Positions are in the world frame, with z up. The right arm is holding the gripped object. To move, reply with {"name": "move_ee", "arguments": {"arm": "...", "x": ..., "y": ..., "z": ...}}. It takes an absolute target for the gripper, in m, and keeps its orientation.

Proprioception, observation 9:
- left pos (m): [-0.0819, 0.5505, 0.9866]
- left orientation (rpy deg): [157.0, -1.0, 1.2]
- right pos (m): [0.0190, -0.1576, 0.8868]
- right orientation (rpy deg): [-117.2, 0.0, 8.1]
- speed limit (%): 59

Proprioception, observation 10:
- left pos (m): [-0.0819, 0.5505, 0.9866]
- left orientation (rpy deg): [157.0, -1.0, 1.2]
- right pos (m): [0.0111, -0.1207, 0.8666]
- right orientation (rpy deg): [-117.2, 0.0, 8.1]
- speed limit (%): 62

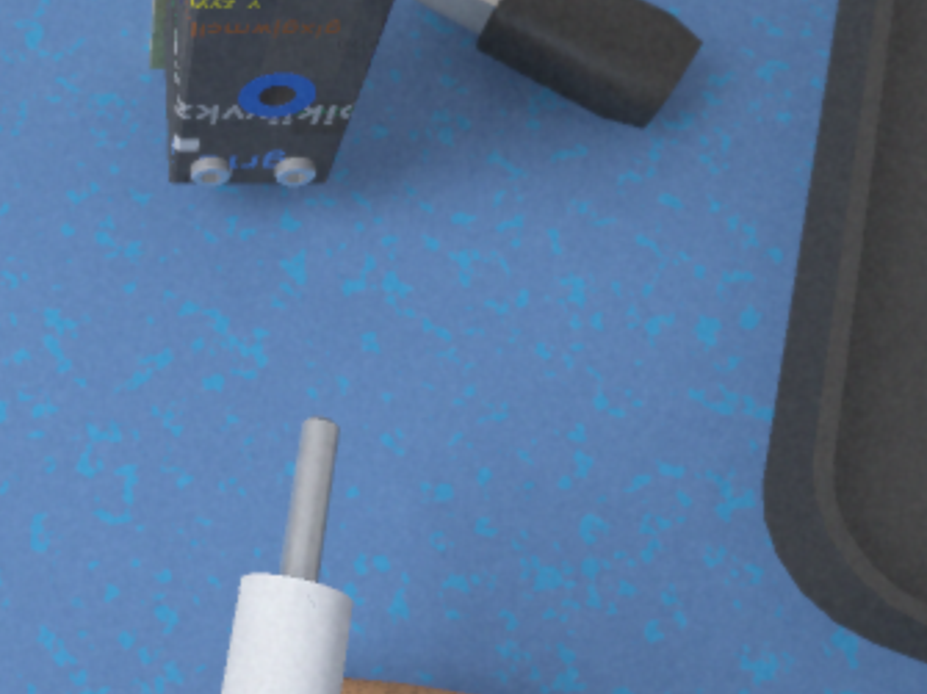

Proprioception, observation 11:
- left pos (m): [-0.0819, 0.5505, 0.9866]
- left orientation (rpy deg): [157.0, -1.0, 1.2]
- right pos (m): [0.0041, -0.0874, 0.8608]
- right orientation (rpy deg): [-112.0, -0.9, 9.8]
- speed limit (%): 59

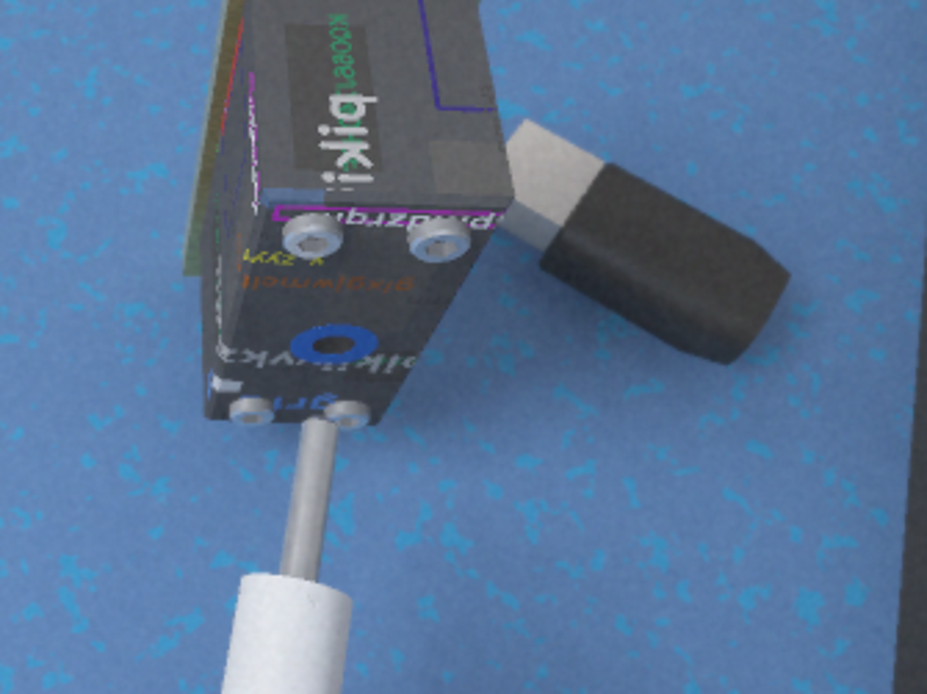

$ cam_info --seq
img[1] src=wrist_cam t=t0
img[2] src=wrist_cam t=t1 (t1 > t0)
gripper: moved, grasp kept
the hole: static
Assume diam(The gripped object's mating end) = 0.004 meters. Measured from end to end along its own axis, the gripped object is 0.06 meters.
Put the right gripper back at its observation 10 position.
{"name": "move_ee", "arguments": {"arm": "right", "x": 0.0111, "y": -0.1207, "z": 0.8666}}
